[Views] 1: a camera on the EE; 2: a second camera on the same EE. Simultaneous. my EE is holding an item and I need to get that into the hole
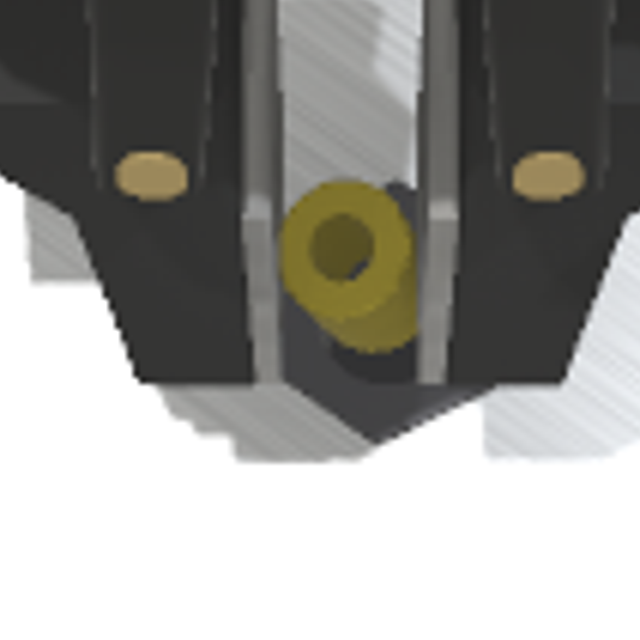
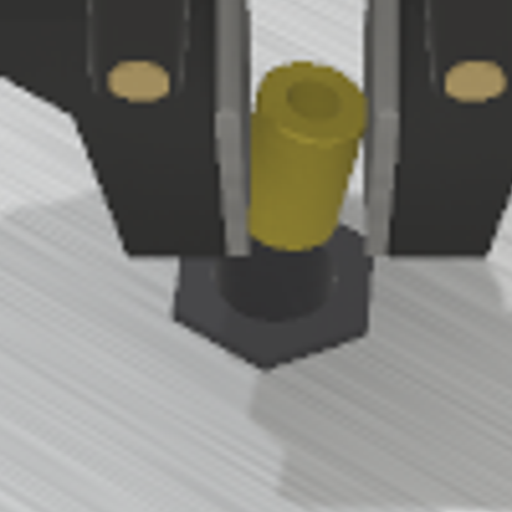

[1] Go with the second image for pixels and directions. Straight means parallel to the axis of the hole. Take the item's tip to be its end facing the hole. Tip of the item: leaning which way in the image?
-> Left
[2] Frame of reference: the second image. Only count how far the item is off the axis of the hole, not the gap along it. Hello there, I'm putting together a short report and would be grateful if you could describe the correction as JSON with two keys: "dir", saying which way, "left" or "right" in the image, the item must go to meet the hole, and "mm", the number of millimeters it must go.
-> {"dir": "left", "mm": 1}
